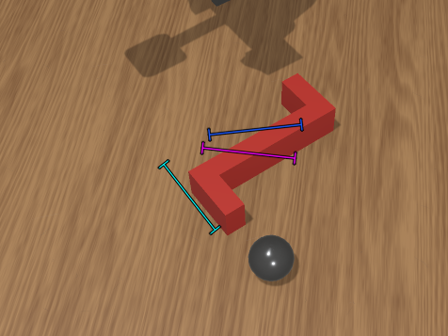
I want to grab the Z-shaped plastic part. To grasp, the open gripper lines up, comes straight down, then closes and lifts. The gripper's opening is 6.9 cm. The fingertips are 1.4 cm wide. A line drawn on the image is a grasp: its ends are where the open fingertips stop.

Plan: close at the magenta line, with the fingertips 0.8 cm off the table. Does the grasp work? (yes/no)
yes
